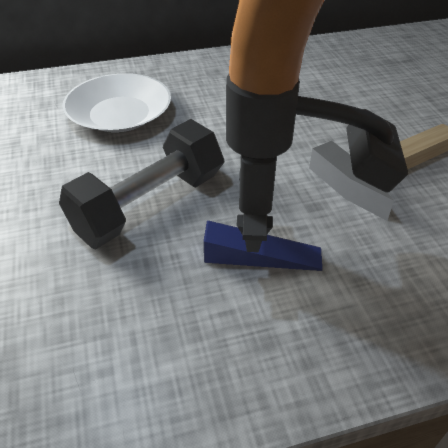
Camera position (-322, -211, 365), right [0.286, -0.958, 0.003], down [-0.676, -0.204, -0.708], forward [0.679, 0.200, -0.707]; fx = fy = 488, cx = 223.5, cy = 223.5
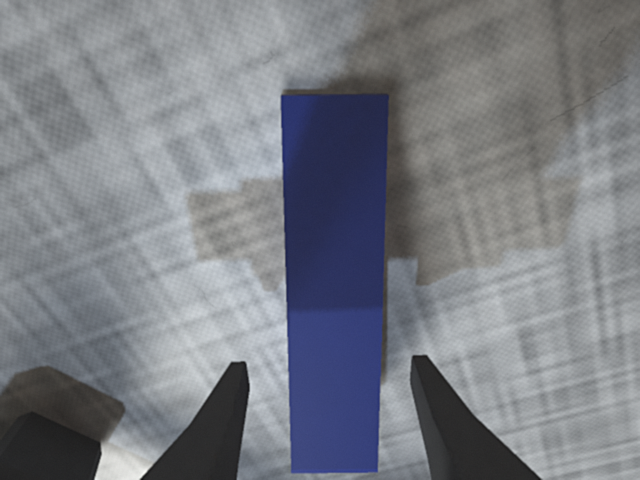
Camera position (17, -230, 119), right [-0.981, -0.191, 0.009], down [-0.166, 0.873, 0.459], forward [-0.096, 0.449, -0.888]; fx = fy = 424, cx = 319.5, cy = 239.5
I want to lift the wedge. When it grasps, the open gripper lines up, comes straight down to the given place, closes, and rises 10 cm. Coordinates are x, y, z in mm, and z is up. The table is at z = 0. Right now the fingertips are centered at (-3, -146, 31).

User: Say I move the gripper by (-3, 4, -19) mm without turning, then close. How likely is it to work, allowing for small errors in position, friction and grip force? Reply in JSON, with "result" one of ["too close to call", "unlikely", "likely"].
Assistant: {"result": "likely"}

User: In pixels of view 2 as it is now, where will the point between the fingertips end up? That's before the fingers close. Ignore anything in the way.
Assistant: (334, 338)

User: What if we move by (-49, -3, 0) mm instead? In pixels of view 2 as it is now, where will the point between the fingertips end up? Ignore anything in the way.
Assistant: (499, 388)
